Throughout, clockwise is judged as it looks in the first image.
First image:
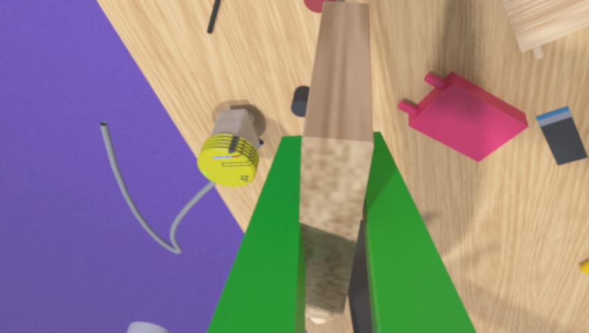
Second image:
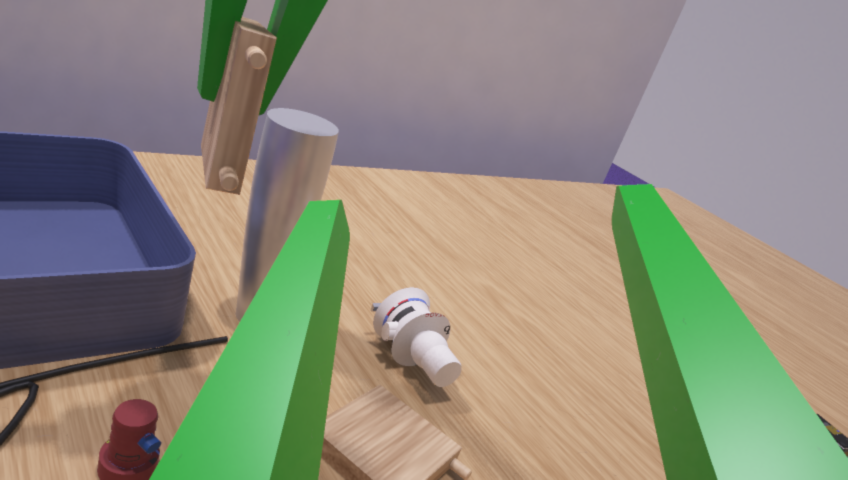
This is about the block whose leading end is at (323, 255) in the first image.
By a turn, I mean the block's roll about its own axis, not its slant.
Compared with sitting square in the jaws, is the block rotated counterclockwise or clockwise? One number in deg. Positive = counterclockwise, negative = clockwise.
-4
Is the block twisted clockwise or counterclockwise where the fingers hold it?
Clockwise
